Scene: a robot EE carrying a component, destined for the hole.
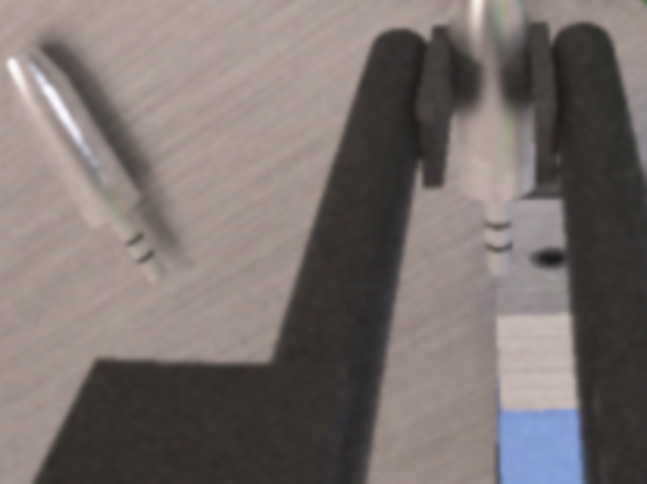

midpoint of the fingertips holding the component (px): [491, 59]

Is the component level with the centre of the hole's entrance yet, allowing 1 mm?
yes

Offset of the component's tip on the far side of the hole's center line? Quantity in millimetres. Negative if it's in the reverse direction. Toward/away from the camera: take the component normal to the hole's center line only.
-3.5

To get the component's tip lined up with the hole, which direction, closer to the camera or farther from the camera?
farther
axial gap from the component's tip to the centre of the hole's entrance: 0.2 mm
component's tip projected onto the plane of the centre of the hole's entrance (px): [500, 272]
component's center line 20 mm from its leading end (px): [494, 142]
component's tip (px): [500, 271]
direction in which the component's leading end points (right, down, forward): [0.03, 0.94, 0.35]

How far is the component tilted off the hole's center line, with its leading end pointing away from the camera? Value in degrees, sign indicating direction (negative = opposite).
2

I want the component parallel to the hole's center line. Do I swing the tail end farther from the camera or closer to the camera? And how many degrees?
2° farther
